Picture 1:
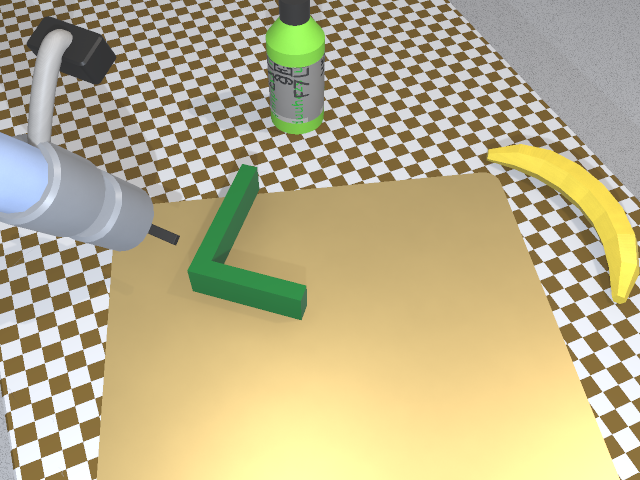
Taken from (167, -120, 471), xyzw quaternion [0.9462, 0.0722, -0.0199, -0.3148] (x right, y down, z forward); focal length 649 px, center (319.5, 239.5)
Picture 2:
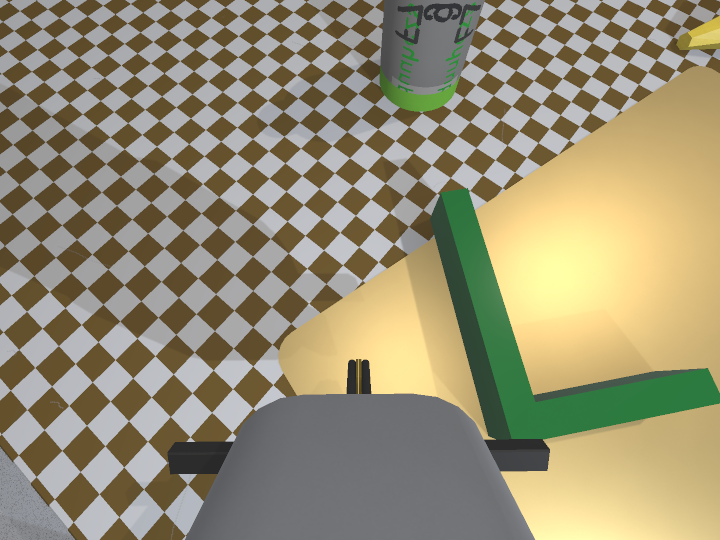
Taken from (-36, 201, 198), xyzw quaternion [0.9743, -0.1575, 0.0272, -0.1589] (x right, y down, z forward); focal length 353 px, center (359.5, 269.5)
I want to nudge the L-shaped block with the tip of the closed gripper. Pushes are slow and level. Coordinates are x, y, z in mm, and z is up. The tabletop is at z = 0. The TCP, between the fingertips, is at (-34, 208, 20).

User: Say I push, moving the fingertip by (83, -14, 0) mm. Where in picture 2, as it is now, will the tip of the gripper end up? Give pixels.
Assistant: (527, 347)

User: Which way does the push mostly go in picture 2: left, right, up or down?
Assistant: right

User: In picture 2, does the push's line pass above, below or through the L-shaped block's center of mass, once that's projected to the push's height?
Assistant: Through it

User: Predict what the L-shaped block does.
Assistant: It slides along with almost no turn.

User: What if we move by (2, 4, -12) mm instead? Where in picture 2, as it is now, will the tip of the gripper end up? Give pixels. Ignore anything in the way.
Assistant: (360, 366)

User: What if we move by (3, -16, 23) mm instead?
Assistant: (378, 408)

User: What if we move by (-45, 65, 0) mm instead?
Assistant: (237, 280)
